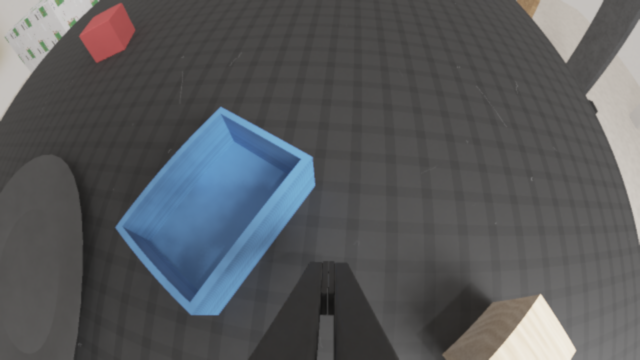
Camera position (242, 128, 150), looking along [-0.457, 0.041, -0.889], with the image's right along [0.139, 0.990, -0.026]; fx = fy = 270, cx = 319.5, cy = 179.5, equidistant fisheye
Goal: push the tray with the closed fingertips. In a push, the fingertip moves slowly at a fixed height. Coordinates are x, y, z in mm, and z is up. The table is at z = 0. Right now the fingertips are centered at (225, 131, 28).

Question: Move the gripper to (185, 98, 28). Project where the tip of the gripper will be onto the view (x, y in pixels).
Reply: (251, 199)

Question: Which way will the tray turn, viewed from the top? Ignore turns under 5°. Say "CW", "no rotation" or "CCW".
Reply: CCW

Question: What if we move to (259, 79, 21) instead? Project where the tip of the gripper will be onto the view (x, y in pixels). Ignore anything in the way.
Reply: (229, 351)

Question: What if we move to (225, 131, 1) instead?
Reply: (328, 277)

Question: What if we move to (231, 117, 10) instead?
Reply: (302, 290)

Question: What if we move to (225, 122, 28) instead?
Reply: (308, 274)
